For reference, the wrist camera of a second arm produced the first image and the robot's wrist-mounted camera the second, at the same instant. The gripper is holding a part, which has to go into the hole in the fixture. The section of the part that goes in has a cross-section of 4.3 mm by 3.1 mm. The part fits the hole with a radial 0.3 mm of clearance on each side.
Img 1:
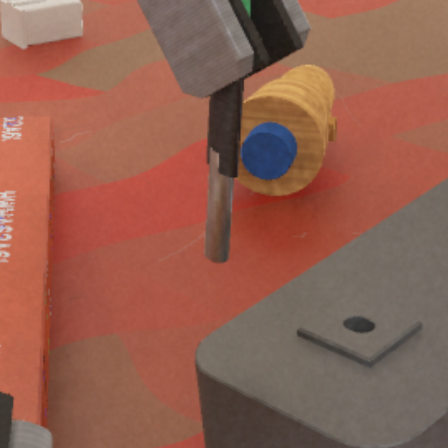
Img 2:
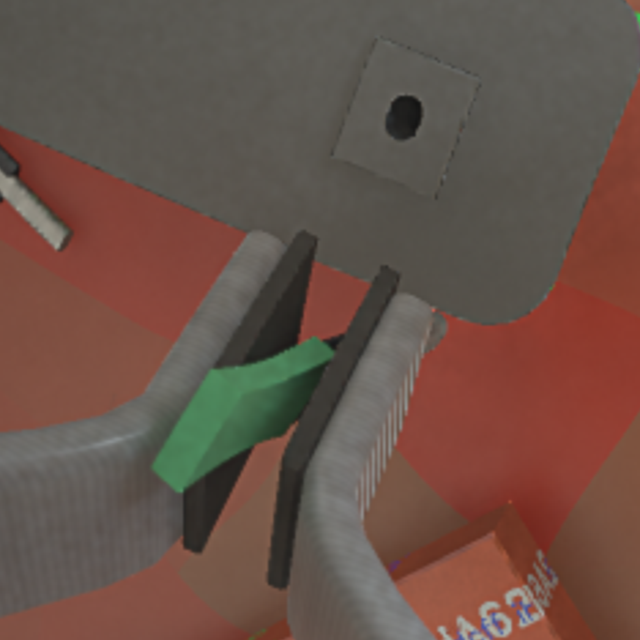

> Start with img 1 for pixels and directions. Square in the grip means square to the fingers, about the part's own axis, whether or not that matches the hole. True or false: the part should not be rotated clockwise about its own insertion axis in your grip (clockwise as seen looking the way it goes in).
True

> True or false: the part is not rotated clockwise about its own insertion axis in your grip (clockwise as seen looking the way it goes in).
False

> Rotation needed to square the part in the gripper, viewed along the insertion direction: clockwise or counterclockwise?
Counterclockwise

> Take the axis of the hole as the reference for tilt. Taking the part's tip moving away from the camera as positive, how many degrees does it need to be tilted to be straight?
3.9°

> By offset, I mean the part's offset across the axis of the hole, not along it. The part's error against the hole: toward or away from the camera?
Away

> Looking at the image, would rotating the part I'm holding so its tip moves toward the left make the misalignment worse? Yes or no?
Yes

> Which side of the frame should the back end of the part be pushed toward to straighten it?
Left

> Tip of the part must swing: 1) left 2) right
2

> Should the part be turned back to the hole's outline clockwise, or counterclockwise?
counterclockwise

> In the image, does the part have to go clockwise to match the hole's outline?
No.

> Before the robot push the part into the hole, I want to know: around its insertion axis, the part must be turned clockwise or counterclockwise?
Counterclockwise

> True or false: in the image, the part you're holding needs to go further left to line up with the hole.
False

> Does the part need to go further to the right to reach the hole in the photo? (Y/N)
Y

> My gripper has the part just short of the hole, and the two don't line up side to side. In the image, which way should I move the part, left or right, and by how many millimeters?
Right, 21 mm
